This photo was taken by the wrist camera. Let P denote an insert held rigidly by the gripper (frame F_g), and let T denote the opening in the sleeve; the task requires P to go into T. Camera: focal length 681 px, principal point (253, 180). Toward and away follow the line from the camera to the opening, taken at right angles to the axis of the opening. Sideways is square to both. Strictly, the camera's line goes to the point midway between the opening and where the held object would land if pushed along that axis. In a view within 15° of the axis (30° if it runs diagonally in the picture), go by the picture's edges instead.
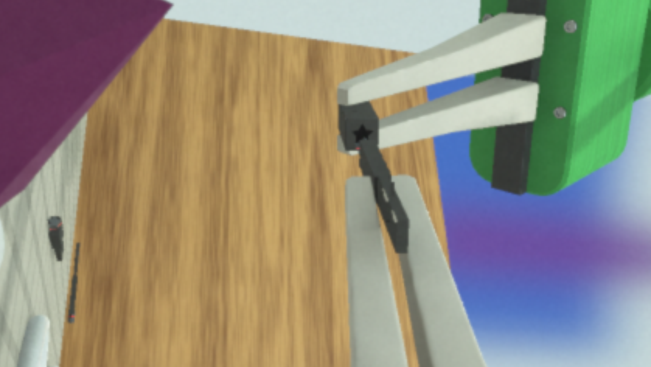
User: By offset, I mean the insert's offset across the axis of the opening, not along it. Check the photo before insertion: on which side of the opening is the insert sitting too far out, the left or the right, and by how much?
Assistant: The left, 0.8 mm
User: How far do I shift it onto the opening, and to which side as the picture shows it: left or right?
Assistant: 0.8 mm to the right
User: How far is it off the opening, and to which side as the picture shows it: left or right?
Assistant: 0.8 mm to the left
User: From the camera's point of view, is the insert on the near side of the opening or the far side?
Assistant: The far side.
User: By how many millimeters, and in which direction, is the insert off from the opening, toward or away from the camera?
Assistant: 1.7 mm away from the camera
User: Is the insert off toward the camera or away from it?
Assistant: away
